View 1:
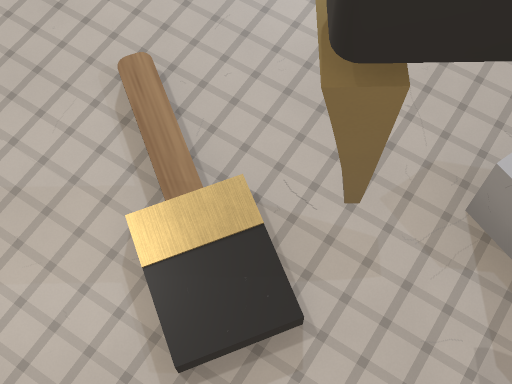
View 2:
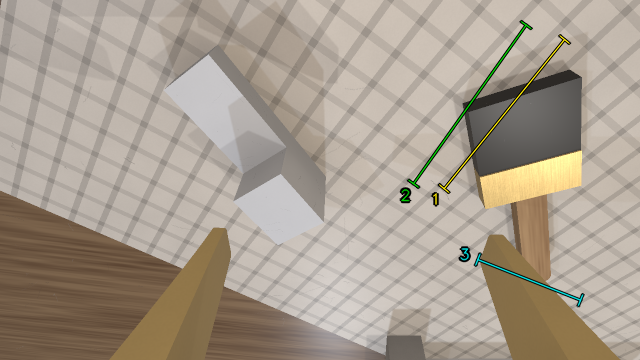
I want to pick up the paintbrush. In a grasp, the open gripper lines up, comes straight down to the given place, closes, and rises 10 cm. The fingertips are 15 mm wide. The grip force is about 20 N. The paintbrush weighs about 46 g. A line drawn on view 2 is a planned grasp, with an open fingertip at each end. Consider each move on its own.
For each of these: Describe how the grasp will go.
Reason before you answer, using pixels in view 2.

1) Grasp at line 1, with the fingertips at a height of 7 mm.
Open fingertips: [444, 188] and [564, 39]
Way in: clear.
The fingers overlap it by 5 mm from their tips.
They meet a corner or a slope.
That's too steep for friction to hold.
Answer: It slips out as the fingers close.

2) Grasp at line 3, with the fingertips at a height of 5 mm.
Open fingertips: [477, 259] and [580, 300]
Way in: clear.
The fingers overlap it by 7 mm from their tips.
They only catch its edge, so the first finger pushes it aside.
Answer: A finger catches its edge, and pushes it aside.
